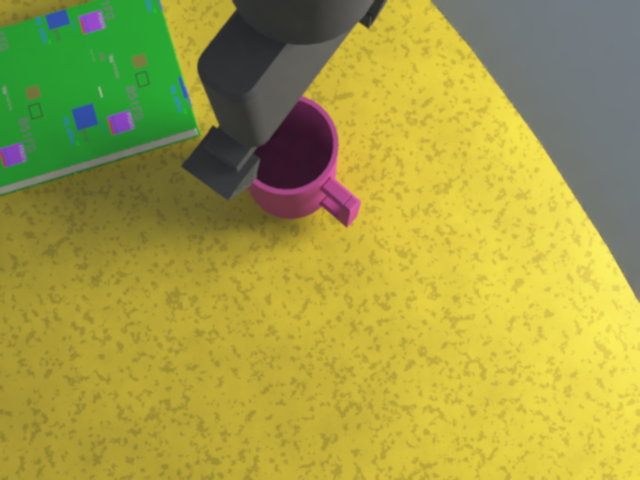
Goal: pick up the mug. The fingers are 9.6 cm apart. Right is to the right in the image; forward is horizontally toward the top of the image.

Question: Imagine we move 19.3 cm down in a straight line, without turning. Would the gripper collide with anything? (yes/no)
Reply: no
